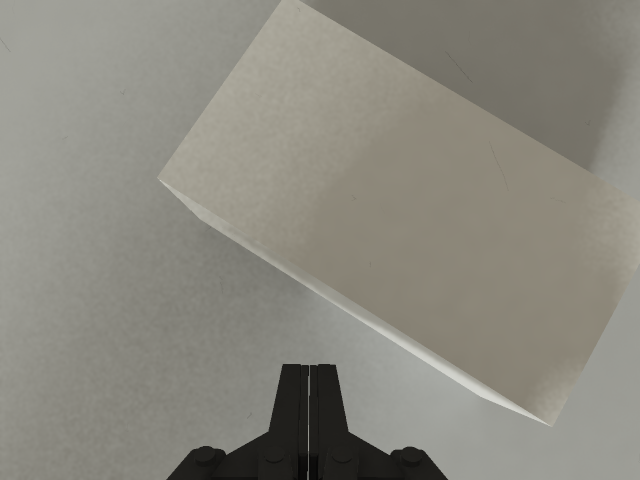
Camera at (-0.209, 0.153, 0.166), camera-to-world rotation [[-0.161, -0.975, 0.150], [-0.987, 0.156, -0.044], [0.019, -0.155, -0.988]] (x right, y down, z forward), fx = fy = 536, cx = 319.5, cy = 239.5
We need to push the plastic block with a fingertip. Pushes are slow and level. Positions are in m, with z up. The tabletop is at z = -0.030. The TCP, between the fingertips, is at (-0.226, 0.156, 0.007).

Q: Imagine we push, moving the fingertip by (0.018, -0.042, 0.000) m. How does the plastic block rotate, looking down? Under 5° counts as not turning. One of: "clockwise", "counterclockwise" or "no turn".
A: counterclockwise

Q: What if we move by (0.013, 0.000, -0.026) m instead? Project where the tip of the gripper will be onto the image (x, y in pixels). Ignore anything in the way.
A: (303, 336)

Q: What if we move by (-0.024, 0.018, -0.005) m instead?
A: (262, 476)
